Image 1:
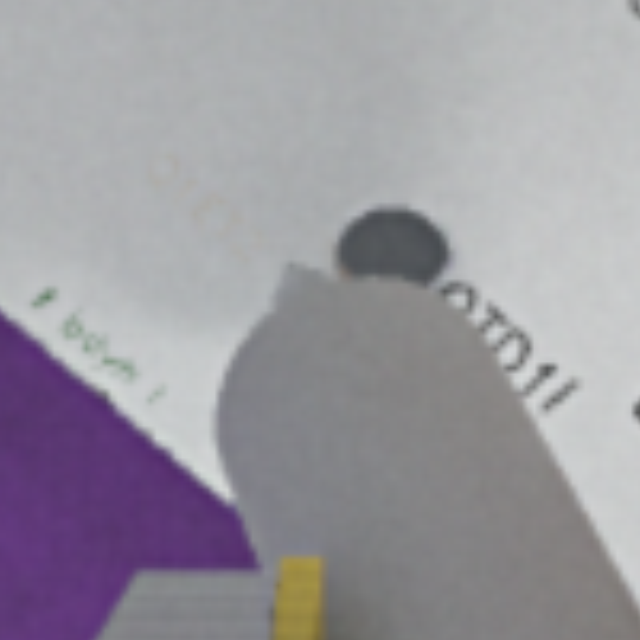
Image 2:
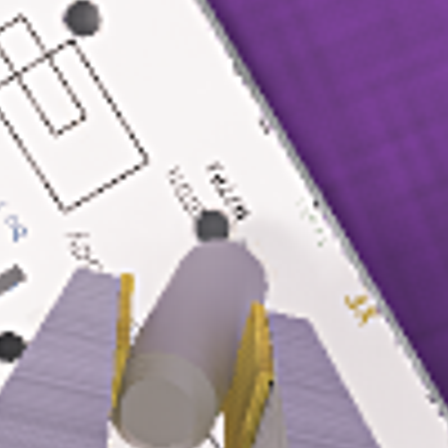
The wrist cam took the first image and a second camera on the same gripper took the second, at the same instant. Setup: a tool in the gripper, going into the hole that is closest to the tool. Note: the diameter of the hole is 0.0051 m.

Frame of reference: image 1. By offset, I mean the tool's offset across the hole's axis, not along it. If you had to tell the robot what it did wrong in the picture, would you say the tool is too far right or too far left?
I'd say it's too far left.
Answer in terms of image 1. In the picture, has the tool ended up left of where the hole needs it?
Yes
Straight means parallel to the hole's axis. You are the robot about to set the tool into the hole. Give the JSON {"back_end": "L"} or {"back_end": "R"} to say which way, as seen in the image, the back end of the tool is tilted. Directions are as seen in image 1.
{"back_end": "R"}
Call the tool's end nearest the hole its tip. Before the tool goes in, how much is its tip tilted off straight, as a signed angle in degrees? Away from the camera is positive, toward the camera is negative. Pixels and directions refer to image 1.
+8°
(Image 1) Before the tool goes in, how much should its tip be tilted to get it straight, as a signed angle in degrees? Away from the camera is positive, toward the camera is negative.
-8°
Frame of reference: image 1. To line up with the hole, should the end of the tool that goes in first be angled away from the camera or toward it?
toward
